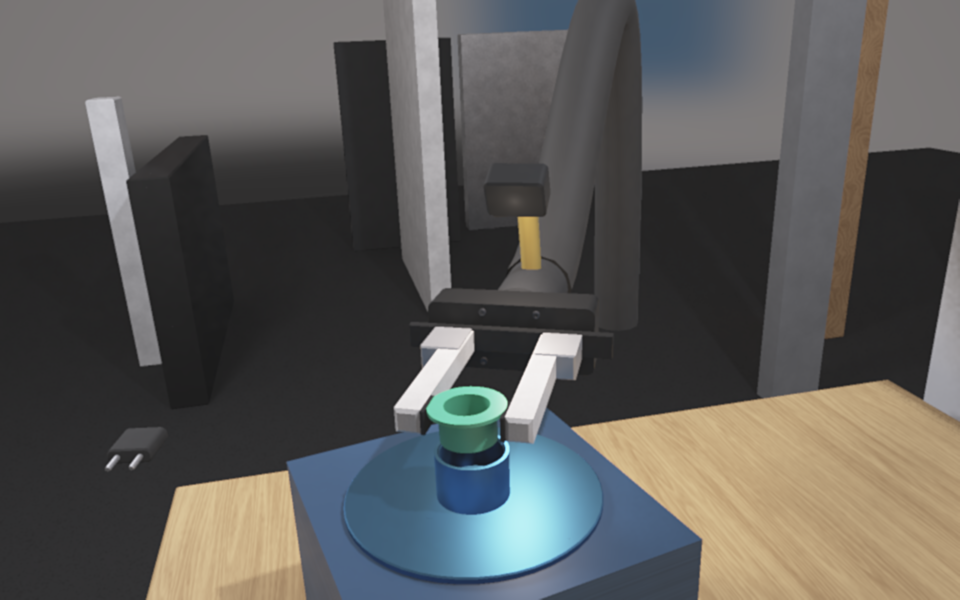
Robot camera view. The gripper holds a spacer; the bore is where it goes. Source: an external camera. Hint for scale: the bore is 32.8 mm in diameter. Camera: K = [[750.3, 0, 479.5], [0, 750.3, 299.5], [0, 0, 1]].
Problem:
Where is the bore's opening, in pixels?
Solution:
(471, 449)
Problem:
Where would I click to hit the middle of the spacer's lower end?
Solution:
(468, 437)
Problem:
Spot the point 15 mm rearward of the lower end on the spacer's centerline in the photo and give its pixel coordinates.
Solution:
(467, 411)
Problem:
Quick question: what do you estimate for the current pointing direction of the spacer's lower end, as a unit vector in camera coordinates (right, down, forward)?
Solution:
[0.05, 0.94, 0.34]
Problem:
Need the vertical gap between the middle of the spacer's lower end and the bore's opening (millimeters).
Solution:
6.9 mm
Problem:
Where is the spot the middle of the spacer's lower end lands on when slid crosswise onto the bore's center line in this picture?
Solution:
(470, 437)
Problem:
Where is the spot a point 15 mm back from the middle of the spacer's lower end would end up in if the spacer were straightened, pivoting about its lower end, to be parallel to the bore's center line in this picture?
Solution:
(467, 411)
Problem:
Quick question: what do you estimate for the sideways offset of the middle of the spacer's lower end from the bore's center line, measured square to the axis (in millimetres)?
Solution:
1.0 mm
